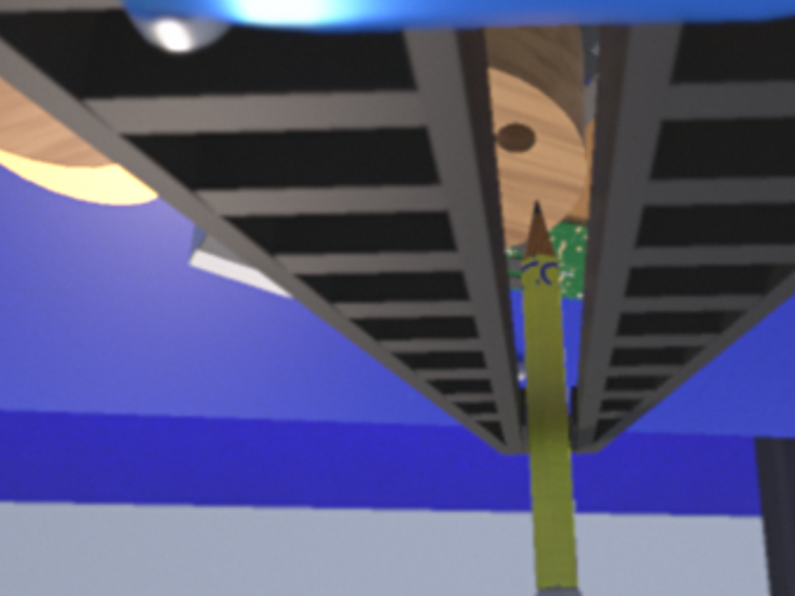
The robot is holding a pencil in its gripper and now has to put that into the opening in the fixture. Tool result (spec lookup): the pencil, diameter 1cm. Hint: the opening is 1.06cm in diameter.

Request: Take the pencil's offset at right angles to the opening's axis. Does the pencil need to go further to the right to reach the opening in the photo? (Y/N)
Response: N
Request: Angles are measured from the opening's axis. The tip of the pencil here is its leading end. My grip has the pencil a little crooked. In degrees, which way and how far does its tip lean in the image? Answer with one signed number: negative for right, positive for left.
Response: 2°
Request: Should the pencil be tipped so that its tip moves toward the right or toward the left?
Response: Its tip should move toward the right.
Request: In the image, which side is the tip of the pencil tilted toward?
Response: Left
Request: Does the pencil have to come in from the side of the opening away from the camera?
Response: No
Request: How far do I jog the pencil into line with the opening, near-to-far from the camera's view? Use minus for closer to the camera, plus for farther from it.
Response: +4 mm
